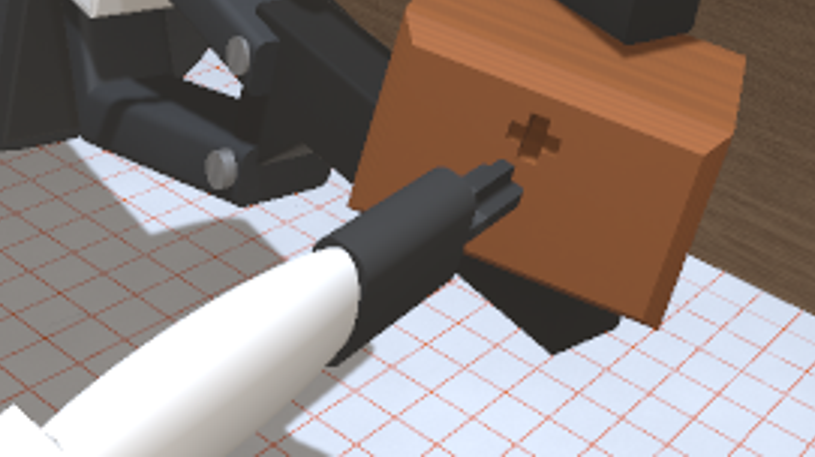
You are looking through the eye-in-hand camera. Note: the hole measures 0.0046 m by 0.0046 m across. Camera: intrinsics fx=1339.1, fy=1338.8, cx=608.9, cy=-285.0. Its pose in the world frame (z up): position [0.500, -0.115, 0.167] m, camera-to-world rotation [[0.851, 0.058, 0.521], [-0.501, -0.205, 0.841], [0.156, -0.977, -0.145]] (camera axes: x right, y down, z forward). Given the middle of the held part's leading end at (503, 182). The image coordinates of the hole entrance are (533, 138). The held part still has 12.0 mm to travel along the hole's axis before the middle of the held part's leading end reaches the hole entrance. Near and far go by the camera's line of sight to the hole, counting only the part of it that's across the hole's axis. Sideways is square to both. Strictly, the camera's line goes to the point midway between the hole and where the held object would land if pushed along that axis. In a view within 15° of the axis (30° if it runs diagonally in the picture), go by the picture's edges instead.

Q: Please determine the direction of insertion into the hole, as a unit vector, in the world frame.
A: [0.64, 0.77, 0.10]
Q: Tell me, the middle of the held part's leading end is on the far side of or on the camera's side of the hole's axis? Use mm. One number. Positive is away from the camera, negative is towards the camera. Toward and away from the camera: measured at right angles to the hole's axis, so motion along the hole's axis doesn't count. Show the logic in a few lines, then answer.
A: Tip at (503, 182), hole at (533, 138)
Gap along the axis ≈ 12.0 mm
Pushed straight in, it lands at (539, 104)
Its miss has a component of 33.5 px towards the camera
Scale that way ≈ 10.37 px/mm
Offset = 33.5 / 10.37 = 3.2 mm
Answer: -3.2
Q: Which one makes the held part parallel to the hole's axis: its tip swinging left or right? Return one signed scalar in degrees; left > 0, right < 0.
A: 21
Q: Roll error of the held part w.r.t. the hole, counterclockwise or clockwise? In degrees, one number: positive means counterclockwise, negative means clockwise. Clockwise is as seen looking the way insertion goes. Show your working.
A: Across its tip, its midline runs from (486, 170) to (521, 194)
Matched to the hole, that would run from (486, 170) to (521, 194)
So it's rolled about 0°
Answer: 0
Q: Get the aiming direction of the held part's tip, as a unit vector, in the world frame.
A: [0.87, 0.50, 0.03]
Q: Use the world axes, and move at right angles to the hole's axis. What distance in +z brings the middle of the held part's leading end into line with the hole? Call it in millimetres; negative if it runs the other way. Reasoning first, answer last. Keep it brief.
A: Move right ≈ 0.8 mm, along [0.76, -0.60, -0.24]
Move away from the camera ≈ 3.2 mm, along [-0.13, 0.23, -0.96]
z: 0.8 × -0.24 + 3.2 × -0.96 = -3.3 mm
Answer: -3.3
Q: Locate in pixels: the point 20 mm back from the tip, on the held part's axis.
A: (326, 304)
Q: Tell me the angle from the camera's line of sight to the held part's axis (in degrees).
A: 41
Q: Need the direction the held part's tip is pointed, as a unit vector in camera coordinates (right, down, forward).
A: [0.49, -0.08, 0.87]
